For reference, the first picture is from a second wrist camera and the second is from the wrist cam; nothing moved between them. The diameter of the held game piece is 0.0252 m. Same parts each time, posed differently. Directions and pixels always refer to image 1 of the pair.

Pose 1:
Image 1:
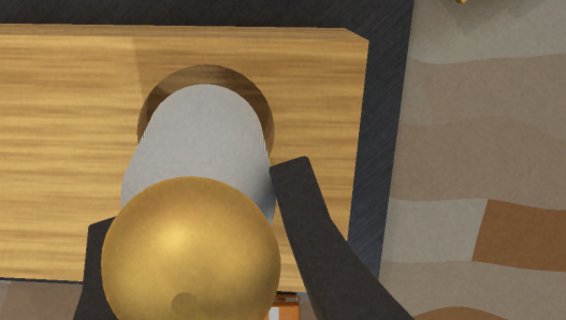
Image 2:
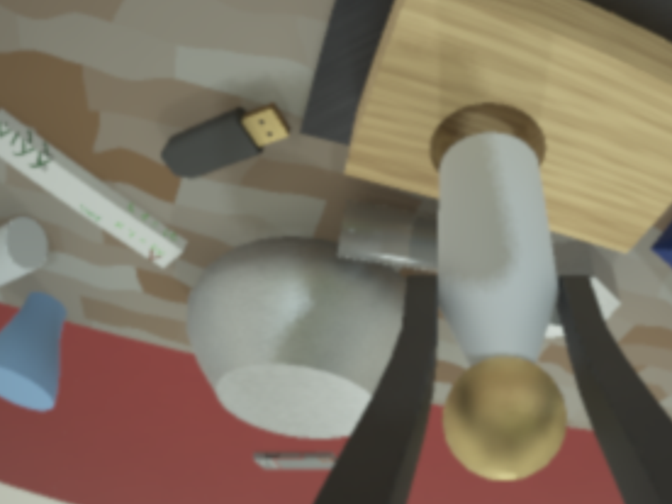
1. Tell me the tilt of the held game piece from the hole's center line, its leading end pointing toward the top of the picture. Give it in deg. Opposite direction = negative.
0.0

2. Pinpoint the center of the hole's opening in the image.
(205, 134)

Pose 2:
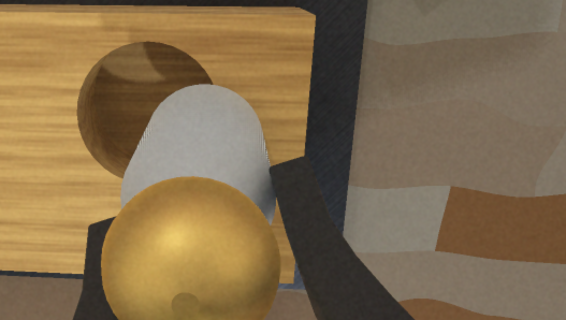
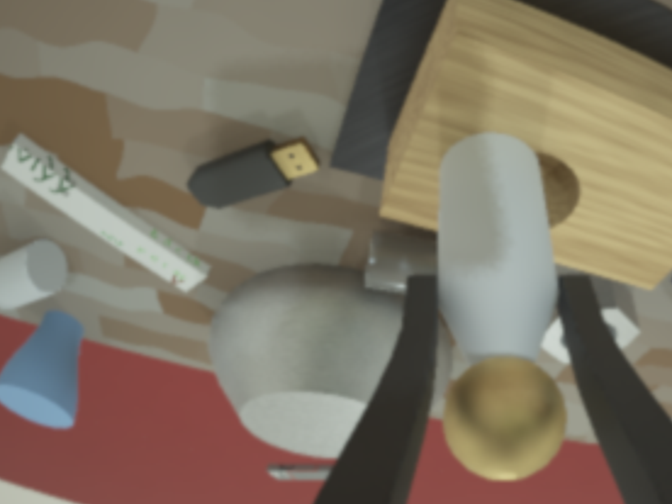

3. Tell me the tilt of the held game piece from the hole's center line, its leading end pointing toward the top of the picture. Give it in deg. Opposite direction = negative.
+0.2

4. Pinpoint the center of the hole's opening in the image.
(147, 115)

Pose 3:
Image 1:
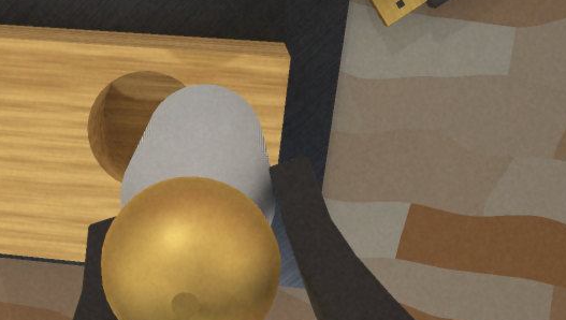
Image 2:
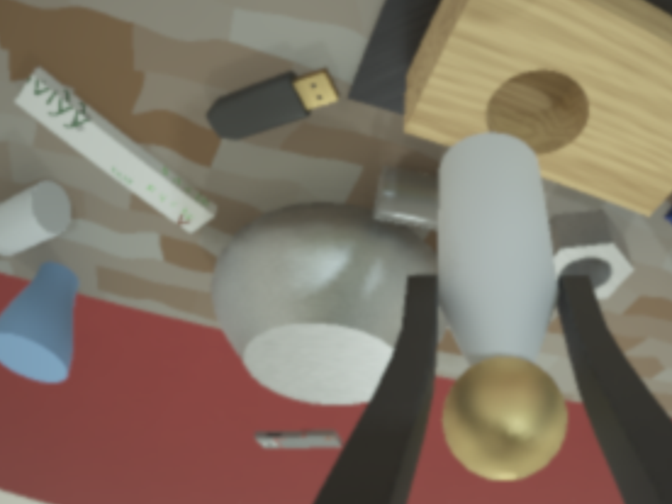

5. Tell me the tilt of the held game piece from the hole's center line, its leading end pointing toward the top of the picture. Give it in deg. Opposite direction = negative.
-0.4

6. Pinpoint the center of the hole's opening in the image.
(146, 132)

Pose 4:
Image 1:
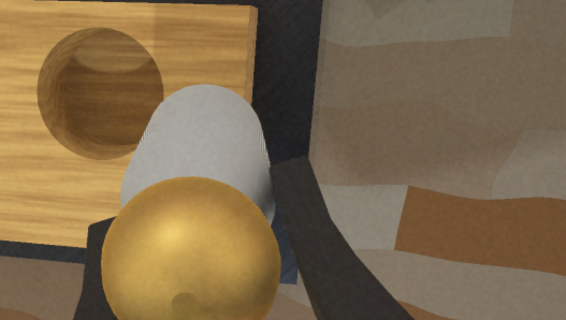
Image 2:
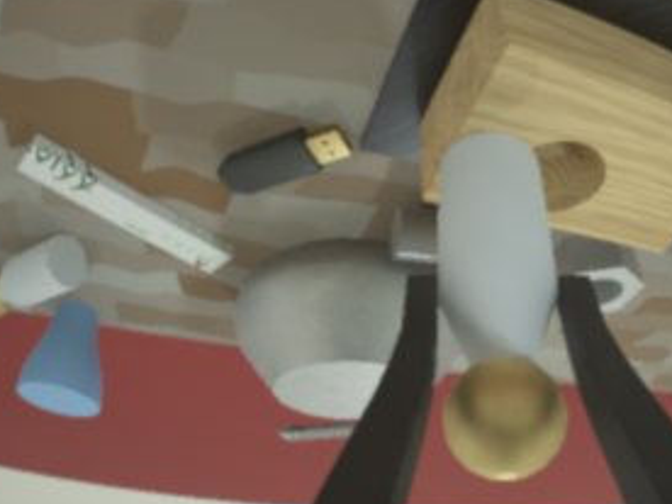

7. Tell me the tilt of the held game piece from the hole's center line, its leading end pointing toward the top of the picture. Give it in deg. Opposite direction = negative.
+4.2

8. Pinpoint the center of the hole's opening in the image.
(99, 95)
